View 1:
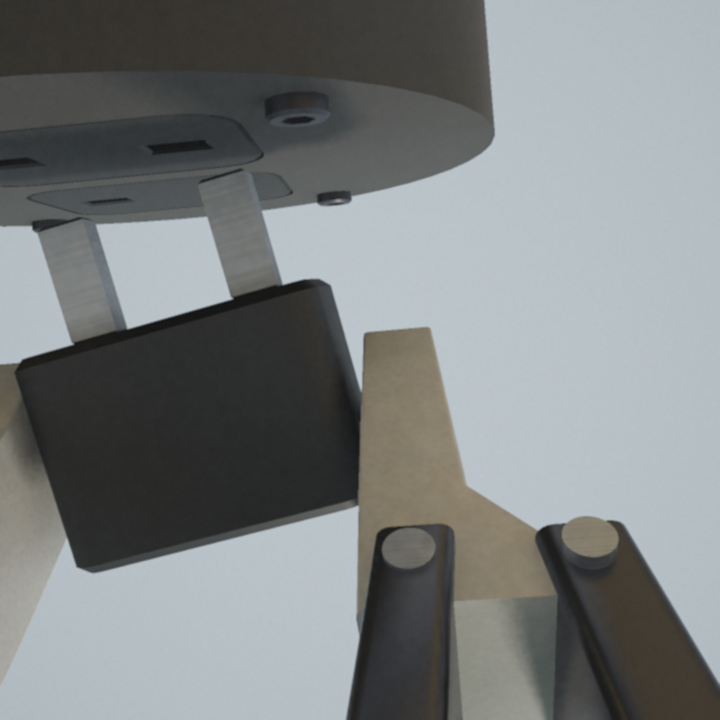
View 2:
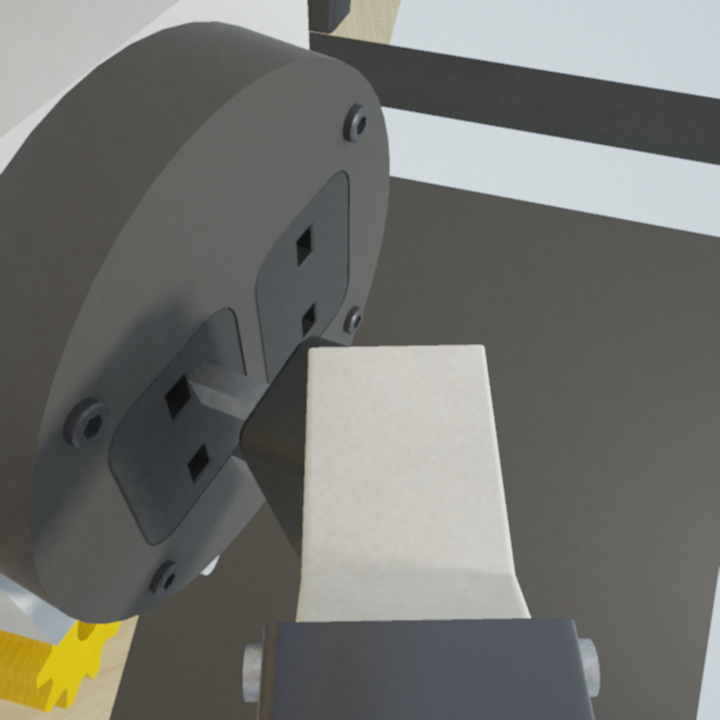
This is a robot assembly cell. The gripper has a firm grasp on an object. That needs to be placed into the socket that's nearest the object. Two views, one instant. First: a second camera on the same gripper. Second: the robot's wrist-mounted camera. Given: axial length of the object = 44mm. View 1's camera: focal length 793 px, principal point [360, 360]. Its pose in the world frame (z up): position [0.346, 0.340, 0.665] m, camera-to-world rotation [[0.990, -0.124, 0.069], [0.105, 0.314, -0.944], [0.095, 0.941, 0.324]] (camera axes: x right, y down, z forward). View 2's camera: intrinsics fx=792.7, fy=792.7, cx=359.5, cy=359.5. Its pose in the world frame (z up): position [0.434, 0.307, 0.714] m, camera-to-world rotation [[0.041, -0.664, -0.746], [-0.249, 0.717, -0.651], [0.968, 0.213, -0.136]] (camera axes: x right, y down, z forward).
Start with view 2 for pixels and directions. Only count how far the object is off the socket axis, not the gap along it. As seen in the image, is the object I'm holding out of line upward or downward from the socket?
upward

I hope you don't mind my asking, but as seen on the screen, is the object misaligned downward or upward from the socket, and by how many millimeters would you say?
Upward, 4 mm

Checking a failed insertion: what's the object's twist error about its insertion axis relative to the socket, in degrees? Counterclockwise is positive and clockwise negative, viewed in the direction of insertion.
3°

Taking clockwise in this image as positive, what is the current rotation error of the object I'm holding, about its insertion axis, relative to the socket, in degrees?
-3°

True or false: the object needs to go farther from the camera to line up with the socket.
True

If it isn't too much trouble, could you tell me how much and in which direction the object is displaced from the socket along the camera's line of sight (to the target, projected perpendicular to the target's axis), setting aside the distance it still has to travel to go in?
4 mm toward the camera

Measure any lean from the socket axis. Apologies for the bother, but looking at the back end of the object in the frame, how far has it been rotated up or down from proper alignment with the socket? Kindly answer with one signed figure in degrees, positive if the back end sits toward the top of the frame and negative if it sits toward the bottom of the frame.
+5°

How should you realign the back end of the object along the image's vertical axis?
Tilt it down

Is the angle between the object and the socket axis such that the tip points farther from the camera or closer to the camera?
Farther

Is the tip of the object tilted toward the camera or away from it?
away
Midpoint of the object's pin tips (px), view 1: [143, 199]
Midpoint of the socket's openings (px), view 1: [91, 156]
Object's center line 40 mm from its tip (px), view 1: [231, 491]
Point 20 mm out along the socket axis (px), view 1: [109, 313]
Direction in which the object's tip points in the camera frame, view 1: [-0.27, -0.96, -0.08]
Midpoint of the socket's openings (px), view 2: [191, 432]
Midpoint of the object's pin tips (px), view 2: [221, 420]
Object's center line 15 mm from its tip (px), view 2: [296, 449]
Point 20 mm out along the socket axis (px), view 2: [289, 483]
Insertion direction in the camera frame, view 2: [-0.87, -0.40, 0.28]
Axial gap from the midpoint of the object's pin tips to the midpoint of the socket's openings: 6 mm
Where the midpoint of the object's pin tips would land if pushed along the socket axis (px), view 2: [193, 405]
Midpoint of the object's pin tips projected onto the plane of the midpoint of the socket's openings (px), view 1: [138, 155]
